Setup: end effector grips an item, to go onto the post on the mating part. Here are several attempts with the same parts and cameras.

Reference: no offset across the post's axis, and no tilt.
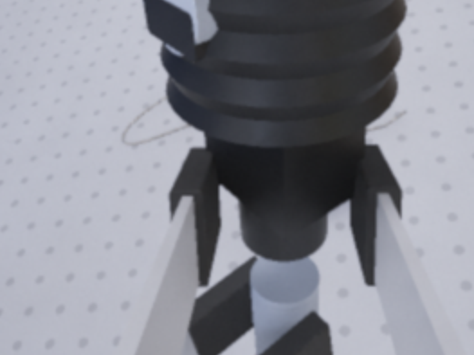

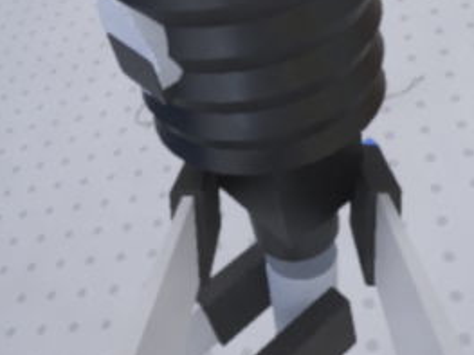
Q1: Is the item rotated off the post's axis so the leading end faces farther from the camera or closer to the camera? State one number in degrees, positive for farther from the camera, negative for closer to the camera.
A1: 3.4

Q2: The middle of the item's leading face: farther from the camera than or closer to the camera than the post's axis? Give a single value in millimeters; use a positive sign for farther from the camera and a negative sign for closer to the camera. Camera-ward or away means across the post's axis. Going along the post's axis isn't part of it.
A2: 3

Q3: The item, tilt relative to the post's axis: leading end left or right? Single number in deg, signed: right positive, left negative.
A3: 4.8
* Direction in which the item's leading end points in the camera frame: [0.18, 0.74, 0.65]

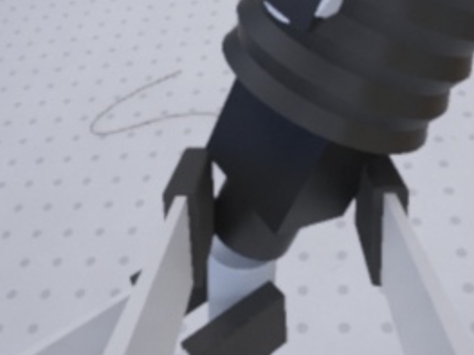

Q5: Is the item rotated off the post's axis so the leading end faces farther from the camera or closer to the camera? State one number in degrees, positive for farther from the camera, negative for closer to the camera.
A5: -1.9

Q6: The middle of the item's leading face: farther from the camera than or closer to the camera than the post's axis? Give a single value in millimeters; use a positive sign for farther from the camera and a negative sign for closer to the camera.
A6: -5

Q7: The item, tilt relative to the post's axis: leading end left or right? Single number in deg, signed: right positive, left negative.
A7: -20.1
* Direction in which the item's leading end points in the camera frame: [-0.38, 0.79, 0.49]

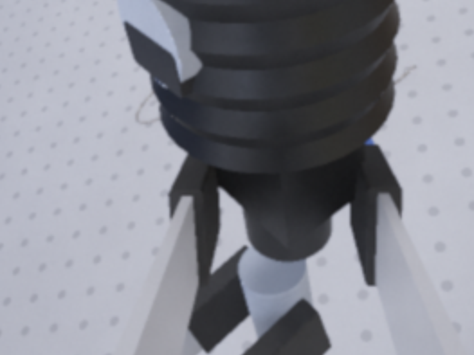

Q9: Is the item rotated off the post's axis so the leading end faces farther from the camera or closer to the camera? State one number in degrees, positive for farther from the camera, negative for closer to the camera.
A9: 1.7

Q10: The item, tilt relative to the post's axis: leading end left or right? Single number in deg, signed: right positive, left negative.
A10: -2.7
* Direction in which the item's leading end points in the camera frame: [0.10, 0.74, 0.66]

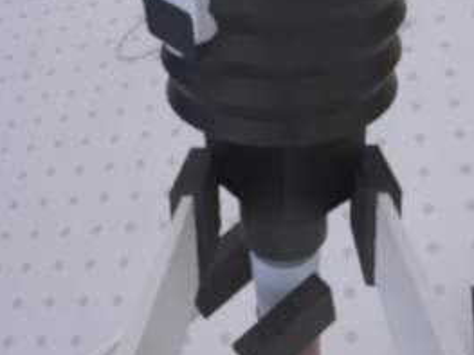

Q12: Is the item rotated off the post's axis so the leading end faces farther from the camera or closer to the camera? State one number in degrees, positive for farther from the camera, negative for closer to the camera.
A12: -11.1

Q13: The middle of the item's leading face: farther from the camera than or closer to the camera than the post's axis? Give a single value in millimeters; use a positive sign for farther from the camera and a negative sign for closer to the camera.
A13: 0

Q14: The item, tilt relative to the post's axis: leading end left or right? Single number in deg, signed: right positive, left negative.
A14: -1.5
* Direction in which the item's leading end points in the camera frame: [0.04, 0.81, 0.58]

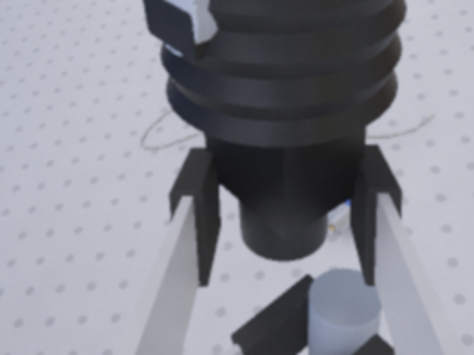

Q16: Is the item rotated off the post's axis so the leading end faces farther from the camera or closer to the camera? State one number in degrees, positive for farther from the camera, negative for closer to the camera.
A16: 0.0

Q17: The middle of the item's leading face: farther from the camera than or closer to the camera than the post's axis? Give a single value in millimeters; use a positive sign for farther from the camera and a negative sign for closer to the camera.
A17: 8

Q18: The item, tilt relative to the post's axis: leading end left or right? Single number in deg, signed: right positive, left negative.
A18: 0.0
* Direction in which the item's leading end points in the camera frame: [0.04, 0.81, 0.58]

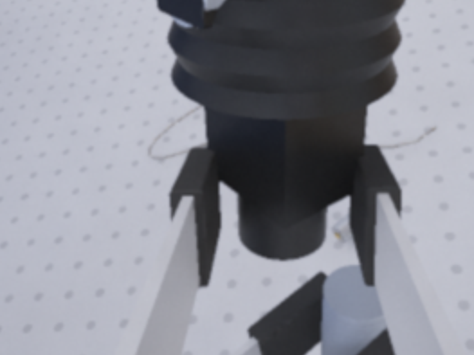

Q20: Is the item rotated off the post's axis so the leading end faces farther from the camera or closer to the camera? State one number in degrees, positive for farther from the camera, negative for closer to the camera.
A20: -5.4

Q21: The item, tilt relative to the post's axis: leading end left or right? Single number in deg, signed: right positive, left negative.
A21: -0.6
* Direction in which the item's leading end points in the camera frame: [0.01, 0.88, 0.48]

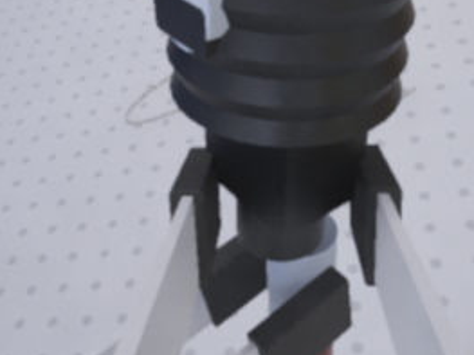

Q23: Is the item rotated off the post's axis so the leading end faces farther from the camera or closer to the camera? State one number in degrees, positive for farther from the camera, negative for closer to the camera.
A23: -0.2

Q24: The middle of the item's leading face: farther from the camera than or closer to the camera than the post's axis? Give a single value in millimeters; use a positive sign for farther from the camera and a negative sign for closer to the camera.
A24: -3

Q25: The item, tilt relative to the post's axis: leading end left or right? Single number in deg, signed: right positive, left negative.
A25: -2.5
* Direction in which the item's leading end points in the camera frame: [0.00, 0.81, 0.58]
